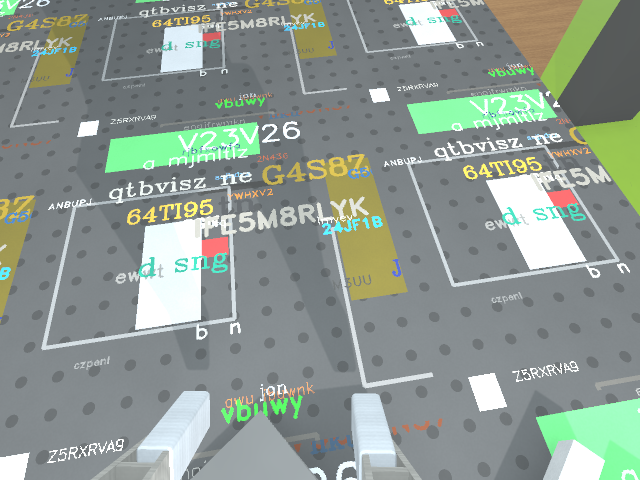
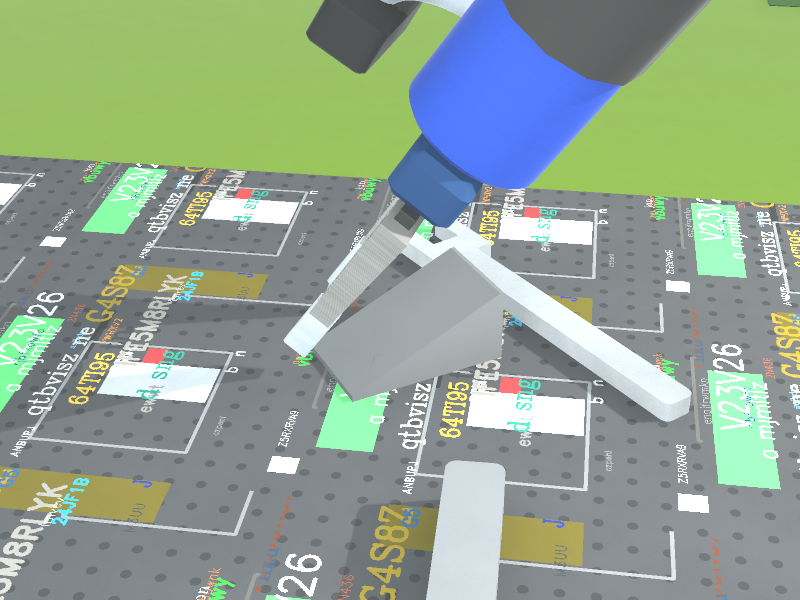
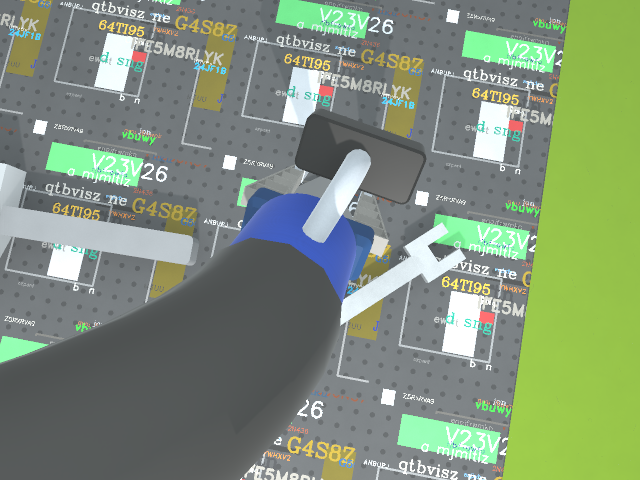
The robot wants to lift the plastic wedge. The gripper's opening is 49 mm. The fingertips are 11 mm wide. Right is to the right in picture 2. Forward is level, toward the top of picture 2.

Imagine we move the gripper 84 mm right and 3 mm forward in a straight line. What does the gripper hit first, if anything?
The plastic wedge
